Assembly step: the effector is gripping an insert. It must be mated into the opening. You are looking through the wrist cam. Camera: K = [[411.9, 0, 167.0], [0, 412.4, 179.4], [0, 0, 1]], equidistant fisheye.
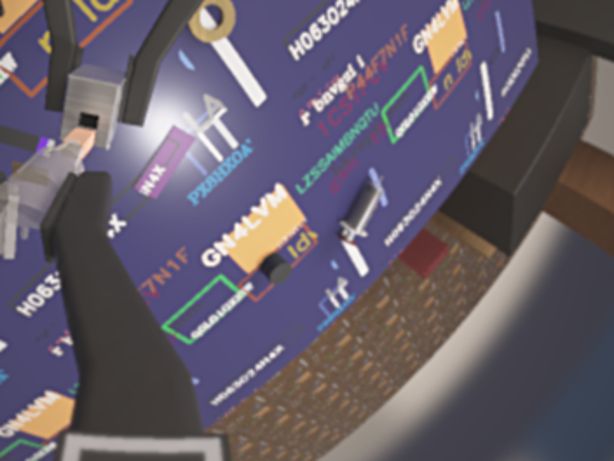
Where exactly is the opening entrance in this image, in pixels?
[88, 120]
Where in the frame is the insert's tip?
[84, 136]
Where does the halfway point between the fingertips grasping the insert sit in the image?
[38, 186]
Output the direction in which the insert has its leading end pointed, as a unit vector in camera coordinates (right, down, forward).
[0.07, -0.38, 0.92]
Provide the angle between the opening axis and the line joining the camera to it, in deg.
18 degrees
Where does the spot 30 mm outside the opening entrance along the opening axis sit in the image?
[72, 145]
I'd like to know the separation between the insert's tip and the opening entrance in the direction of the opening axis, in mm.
4.4 mm
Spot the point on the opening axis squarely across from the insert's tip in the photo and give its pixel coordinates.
[86, 123]
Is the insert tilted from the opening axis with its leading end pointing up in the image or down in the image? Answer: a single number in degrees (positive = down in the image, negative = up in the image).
1
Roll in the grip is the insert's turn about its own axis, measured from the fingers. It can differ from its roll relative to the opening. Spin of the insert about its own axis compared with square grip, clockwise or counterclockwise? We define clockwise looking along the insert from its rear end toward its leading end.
clockwise
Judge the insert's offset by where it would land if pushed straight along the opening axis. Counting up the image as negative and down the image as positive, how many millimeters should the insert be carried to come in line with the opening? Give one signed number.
-4.9 mm
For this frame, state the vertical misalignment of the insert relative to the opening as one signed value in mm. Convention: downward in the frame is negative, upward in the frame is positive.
-4.9 mm
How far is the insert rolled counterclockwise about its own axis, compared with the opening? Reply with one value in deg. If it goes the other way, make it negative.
1
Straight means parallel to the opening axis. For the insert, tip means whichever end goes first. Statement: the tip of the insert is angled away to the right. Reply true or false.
true
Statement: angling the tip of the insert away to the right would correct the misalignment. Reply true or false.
false
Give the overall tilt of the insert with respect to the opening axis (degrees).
4 degrees
